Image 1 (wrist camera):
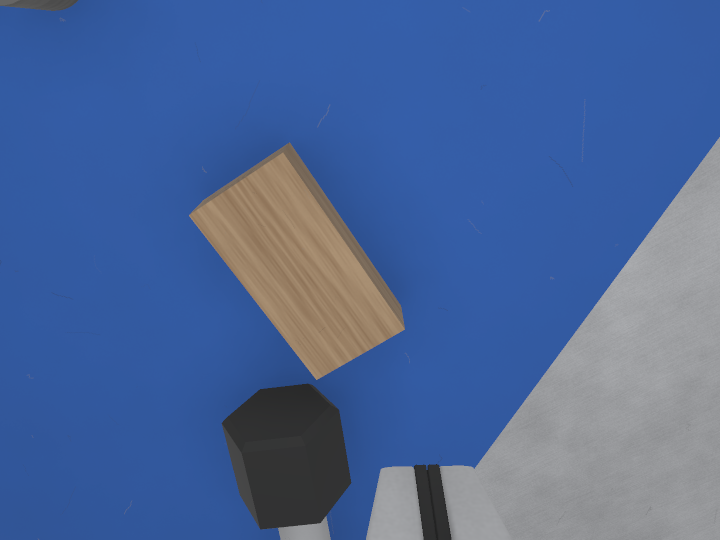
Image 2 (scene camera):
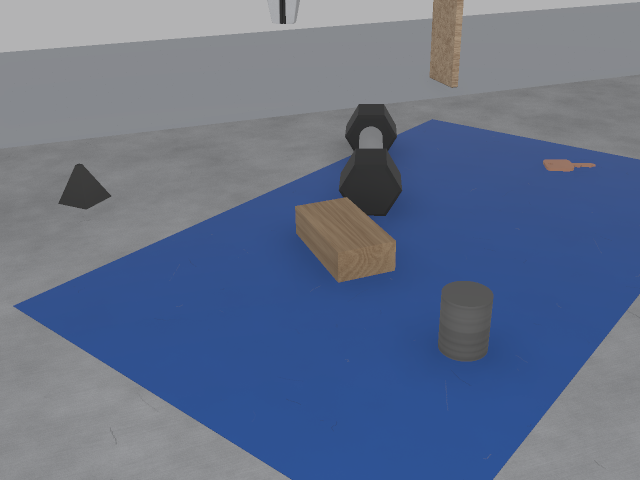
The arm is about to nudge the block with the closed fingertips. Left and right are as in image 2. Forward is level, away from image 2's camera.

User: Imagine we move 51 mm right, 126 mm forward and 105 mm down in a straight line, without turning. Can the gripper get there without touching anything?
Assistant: Yes
